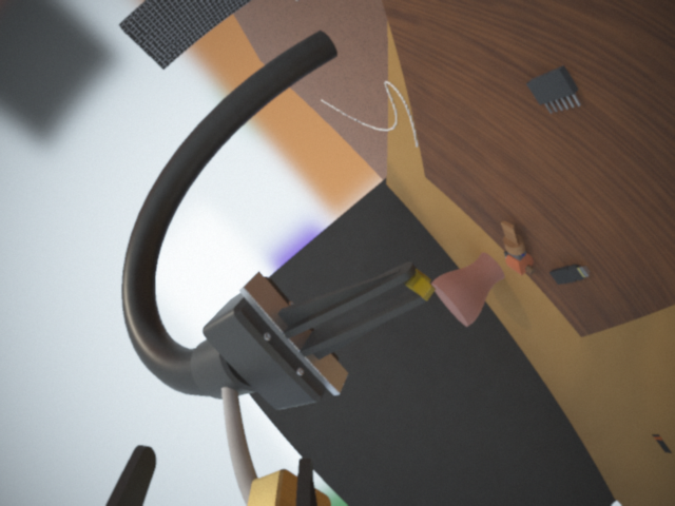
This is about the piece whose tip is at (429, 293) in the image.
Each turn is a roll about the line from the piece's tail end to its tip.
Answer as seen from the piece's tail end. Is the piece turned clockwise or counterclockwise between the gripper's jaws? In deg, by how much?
clockwise, 18°
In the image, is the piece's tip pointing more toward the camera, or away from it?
toward
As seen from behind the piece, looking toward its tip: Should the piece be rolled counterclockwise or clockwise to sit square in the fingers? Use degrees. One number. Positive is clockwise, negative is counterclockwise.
-18
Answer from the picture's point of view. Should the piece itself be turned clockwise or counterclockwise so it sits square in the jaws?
clockwise
